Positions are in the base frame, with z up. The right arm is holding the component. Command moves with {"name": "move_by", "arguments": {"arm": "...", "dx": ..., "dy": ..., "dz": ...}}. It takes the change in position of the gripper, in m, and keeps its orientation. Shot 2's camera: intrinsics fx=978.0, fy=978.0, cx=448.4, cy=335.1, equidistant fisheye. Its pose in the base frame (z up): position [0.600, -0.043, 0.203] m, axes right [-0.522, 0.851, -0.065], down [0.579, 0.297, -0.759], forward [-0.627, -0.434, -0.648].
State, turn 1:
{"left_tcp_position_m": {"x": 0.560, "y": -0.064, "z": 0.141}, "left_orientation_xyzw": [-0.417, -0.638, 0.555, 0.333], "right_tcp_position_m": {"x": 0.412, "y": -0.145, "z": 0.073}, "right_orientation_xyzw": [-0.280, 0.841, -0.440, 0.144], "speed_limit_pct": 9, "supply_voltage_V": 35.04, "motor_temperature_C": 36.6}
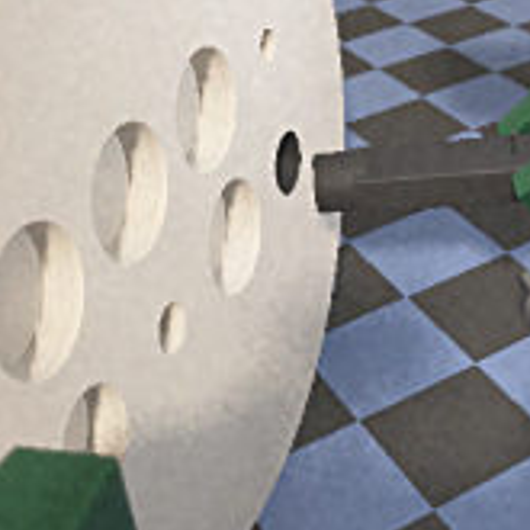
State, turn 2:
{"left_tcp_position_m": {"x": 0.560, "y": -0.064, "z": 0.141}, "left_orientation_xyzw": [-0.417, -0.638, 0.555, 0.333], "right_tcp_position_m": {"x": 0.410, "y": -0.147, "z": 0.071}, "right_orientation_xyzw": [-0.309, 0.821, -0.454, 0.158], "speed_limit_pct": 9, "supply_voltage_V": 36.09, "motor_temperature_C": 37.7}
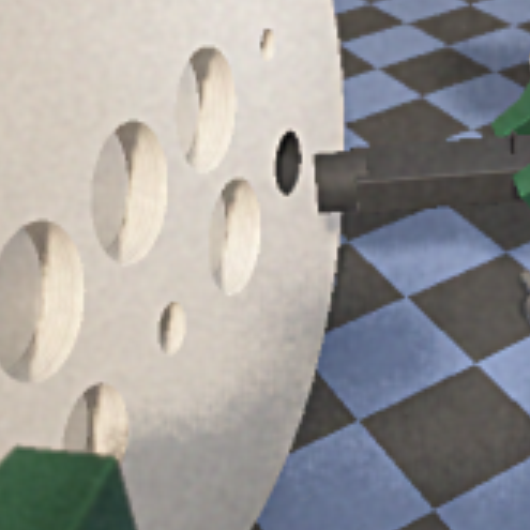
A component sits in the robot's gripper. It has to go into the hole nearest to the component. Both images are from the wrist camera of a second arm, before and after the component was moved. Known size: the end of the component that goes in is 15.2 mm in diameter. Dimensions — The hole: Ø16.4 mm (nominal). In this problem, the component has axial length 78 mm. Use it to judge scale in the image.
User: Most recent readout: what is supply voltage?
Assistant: 36.09 V
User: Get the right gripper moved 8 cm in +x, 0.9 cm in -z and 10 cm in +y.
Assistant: {"name": "move_by", "arguments": {"arm": "right", "dx": 0.080, "dy": 0.100, "dz": -0.009}}
